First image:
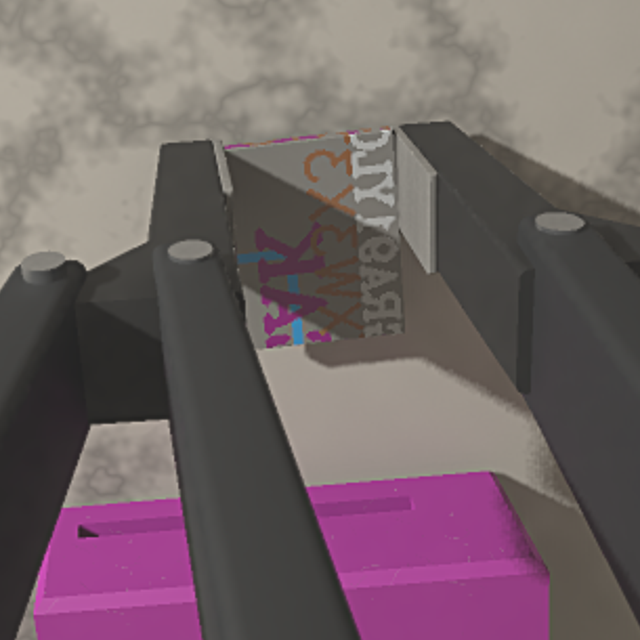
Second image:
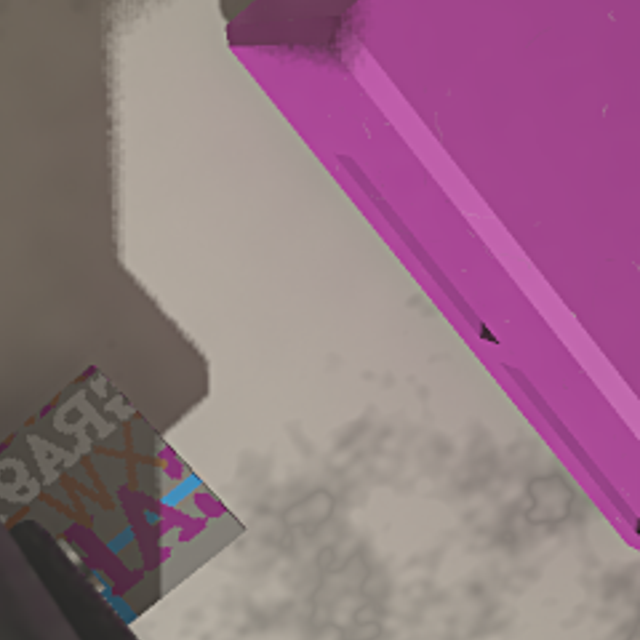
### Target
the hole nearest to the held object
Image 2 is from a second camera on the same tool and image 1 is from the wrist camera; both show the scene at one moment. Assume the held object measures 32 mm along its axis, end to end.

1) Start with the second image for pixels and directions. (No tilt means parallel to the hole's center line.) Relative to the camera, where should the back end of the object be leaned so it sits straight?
Toward the camera
